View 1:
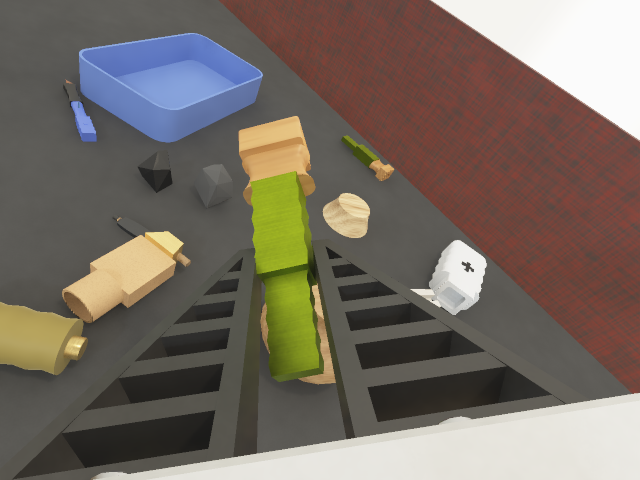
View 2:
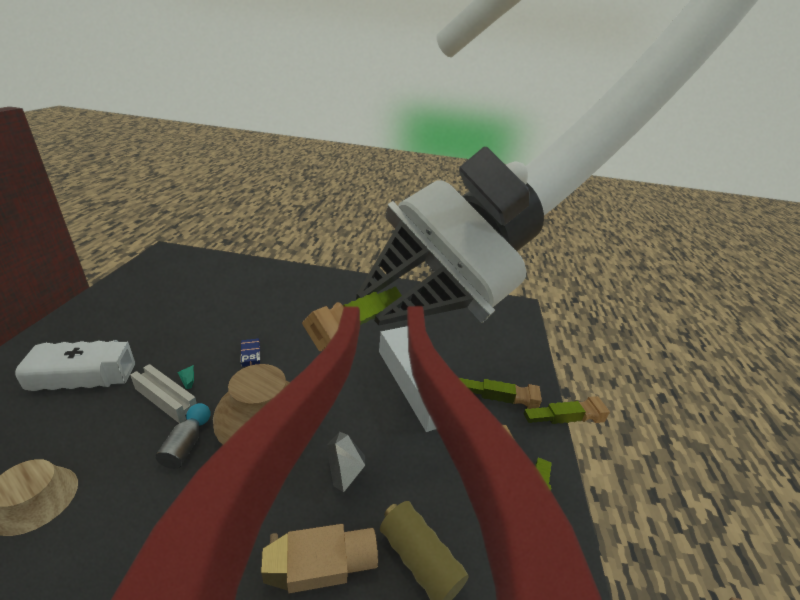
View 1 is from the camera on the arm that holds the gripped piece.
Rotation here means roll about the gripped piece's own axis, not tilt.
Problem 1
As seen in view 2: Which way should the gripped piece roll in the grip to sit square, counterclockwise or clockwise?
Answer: counterclockwise
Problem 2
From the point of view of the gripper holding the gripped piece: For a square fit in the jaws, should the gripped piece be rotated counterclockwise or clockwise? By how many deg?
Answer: clockwise, 10°
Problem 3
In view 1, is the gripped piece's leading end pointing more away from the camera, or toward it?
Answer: away
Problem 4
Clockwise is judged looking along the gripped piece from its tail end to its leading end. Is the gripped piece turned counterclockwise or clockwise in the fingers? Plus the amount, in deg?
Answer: counterclockwise, 10°
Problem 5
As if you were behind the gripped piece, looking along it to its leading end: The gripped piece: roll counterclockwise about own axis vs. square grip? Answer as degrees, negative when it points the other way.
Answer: 10
